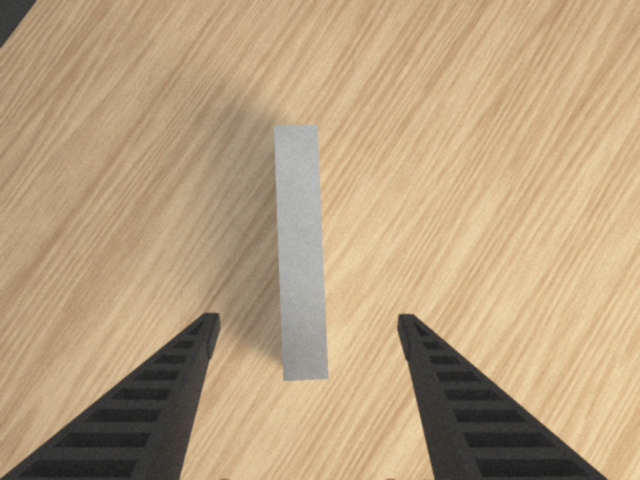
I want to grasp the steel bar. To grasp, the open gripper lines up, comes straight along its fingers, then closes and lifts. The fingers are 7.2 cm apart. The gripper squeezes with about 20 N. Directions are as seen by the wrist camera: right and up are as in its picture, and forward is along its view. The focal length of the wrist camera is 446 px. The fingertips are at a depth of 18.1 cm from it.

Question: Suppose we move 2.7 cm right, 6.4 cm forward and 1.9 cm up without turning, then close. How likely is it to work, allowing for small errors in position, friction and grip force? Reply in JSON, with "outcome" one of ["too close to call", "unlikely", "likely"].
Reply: {"outcome": "unlikely"}

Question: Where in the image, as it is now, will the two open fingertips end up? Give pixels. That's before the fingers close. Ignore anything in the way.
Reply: (295, 265) and (426, 266)

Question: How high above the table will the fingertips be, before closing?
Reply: 0.4 cm

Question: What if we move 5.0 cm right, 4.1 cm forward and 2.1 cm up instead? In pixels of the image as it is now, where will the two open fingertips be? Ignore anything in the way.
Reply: (339, 262) and (482, 263)

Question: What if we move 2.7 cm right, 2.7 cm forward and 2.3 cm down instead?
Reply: (291, 359) and (444, 359)

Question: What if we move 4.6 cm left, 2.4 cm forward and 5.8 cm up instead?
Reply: (132, 183) and (289, 185)
